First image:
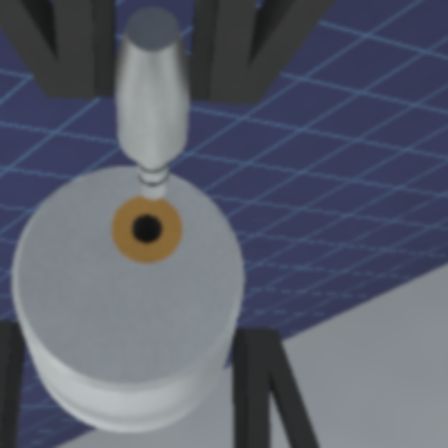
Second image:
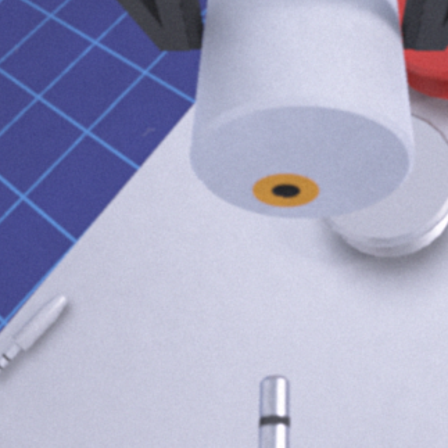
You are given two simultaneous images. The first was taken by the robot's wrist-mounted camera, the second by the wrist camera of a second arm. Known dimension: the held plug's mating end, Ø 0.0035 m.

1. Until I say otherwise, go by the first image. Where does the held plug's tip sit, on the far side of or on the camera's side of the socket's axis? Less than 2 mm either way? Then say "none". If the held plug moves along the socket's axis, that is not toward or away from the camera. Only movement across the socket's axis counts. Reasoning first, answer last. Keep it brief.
The first image: leading end at (152, 186), socket at (146, 228)
The second image: leading end at (275, 378), socket at (285, 190)
Let g be the gap along the axis, d the offset away from the first image's camera, and s the offset to the right in the first image
s ≈ 0.7 mm
In the first image it looks 4.7 mm out along the axis: 0.33 g + 0.95 d - 0.01 s = 4.7
In the second image it looks 21.0 mm out along the axis: 0.87 g + 0.49 d + 0.02 s = 21.0
Solving: g = 26.5 mm, d = -4.3 mm
Answer: Camera's side

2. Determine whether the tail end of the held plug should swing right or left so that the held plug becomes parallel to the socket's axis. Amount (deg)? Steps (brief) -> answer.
Leading end at (152, 186)
30 mm back along its center line: (152, 57)
If it were straight, that would be at (155, 68)
The difference has a component of 2.8 px left
At about 10.95 px/mm, that's 2.8 / 10.95 = 0.3 mm
Its tail end leans asin(0.3 / 30) = 1° that way, so its leading end points right
Answer: Right, 1°

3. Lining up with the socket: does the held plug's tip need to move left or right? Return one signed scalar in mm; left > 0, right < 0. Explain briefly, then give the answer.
Leading end at (152, 186), socket at (146, 228)
Gap along the axis ≈ 26.4 mm
Pushed straight in, it lands at (151, 258)
Its miss has a component of 5.0 px right
Scale that way ≈ 7.46 px/mm
Offset = 5.0 / 7.46 = 0.7 mm
Answer: +0.7

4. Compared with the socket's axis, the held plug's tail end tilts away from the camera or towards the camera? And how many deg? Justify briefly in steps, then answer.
If it were straight, the held plug would be seen about 21° from end-on
It's seen about 23° from end-on
Its tail end leans 23 - 21 = 2° away from the camera, so its leading end points towards the camera
Answer: Away, 2°
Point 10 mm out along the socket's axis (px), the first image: (147, 203)
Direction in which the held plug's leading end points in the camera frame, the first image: [0.01, 0.50, 0.87]
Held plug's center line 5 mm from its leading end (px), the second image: (274, 426)
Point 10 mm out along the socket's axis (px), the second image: (284, 257)
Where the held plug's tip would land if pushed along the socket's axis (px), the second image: (280, 176)

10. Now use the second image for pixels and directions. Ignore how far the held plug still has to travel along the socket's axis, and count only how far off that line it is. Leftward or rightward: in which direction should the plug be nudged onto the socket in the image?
Rightward

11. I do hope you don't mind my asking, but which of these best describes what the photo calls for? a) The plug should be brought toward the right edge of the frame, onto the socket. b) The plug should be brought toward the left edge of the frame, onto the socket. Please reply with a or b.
a

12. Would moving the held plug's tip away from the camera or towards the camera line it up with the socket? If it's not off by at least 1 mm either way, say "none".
Away

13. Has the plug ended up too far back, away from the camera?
No
